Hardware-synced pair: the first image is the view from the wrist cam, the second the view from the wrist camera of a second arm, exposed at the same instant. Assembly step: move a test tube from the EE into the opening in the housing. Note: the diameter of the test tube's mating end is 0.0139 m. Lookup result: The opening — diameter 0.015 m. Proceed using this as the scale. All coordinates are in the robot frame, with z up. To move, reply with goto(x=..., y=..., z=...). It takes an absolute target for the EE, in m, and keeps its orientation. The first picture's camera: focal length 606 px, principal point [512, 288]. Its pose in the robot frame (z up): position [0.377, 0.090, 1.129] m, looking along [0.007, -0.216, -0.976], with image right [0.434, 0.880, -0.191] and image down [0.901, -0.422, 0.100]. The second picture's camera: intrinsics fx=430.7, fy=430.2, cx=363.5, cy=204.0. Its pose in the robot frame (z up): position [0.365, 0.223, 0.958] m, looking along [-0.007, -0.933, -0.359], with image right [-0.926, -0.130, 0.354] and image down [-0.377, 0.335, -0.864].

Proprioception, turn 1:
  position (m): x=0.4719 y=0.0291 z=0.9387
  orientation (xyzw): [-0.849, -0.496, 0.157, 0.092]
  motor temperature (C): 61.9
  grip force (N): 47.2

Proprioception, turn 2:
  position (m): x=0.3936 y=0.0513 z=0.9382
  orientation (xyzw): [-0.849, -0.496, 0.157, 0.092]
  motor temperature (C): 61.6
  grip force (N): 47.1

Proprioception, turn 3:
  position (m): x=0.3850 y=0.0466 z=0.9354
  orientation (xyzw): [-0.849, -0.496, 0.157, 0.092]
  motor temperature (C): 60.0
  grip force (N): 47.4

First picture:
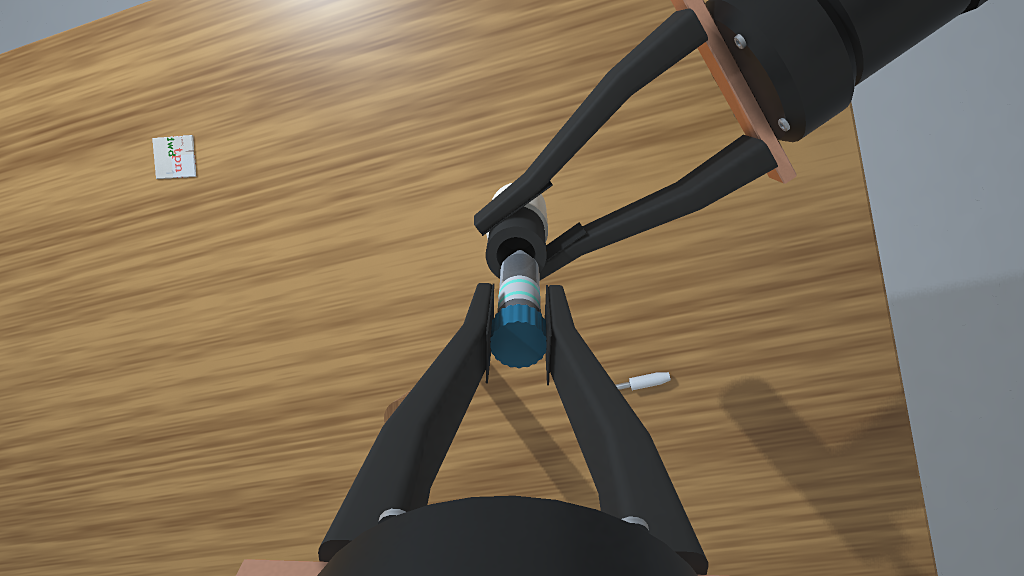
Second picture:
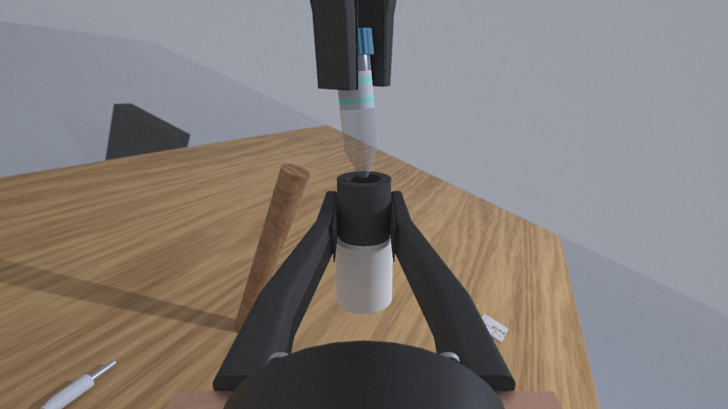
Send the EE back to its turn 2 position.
goto(x=0.3936, y=0.0513, z=0.9382)

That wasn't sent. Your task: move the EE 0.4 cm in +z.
goto(x=0.3850, y=0.0466, z=0.9394)
